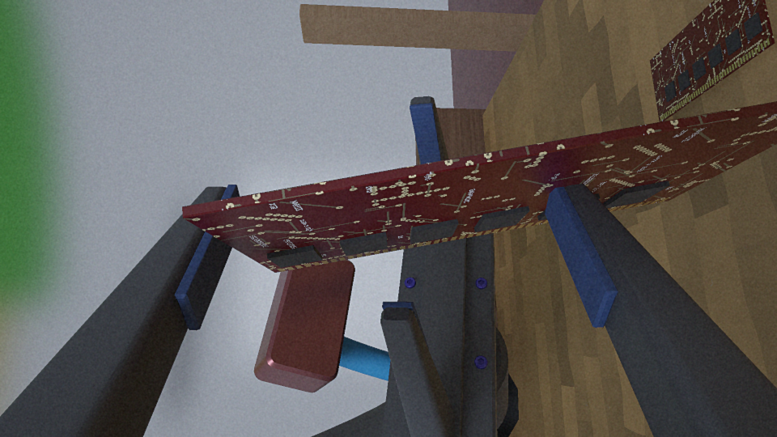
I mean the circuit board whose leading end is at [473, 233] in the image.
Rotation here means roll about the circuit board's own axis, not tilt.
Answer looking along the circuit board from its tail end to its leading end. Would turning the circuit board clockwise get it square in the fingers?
yes
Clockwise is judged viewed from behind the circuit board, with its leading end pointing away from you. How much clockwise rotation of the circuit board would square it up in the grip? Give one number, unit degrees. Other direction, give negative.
10
